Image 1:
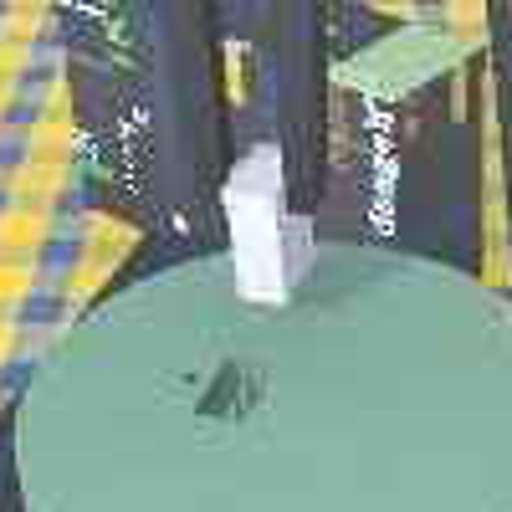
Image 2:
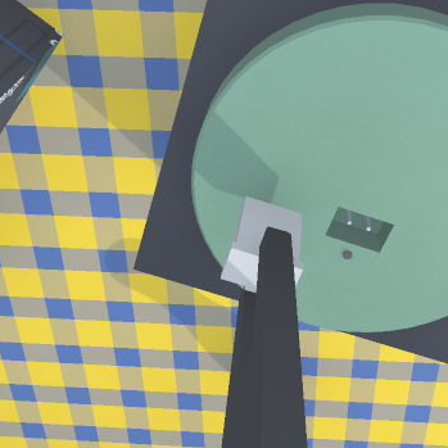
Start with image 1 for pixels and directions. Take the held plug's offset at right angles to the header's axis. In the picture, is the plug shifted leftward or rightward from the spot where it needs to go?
It's shifted rightward.
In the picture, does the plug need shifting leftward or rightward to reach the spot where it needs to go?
It needs shifting leftward.
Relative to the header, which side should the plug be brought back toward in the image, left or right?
Left
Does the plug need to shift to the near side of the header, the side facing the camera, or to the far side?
near
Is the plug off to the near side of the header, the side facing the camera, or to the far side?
far
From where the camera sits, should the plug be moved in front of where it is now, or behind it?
in front
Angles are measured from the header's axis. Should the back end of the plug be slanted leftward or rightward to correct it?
It should be slanted rightward.
